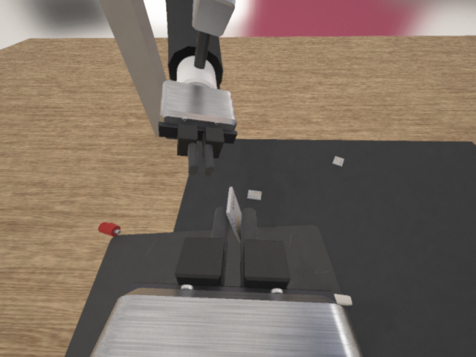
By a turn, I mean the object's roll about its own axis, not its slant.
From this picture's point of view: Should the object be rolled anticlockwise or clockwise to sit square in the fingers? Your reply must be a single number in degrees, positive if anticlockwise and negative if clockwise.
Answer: -19
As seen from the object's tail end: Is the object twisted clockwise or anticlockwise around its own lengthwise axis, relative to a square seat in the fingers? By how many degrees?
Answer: anticlockwise, 19°
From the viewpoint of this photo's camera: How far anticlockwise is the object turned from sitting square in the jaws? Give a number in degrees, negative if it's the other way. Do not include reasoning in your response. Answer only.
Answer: +19
